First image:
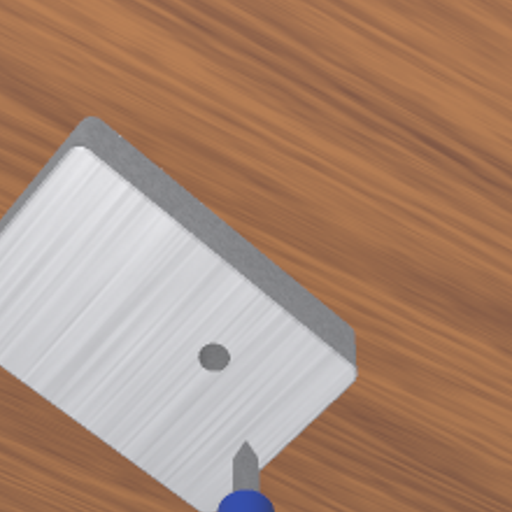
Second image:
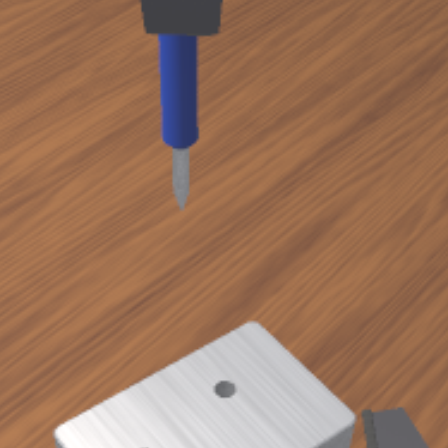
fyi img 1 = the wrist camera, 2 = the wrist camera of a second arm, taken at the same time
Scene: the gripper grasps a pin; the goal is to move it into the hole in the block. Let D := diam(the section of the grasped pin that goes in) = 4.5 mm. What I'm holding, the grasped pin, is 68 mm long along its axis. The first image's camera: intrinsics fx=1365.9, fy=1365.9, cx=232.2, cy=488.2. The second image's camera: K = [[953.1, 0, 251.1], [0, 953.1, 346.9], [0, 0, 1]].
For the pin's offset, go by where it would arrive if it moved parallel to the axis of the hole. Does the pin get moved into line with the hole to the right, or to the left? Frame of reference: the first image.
left

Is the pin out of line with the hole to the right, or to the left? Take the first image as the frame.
right

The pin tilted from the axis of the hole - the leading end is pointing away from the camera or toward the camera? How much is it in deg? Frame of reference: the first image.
Away, 2 degrees

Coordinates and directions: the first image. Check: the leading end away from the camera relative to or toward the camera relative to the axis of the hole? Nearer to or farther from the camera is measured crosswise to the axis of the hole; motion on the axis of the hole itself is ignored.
Toward
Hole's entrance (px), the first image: (214, 357)
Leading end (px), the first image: (245, 442)
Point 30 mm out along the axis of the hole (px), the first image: (205, 425)
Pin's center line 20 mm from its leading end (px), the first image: (245, 502)
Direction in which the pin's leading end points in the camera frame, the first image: [0.01, -0.52, 0.85]
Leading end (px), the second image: (181, 209)
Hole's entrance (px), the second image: (224, 389)
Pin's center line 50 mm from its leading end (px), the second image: (178, 44)
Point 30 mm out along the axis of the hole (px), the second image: (228, 326)
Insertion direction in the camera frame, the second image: [-0.06, 0.66, 0.75]
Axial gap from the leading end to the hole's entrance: 64 mm
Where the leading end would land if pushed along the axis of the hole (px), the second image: (181, 358)
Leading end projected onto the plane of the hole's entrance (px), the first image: (258, 290)

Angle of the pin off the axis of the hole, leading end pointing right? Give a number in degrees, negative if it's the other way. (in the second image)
1

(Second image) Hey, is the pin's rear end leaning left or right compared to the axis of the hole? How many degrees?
Left, 1 degree
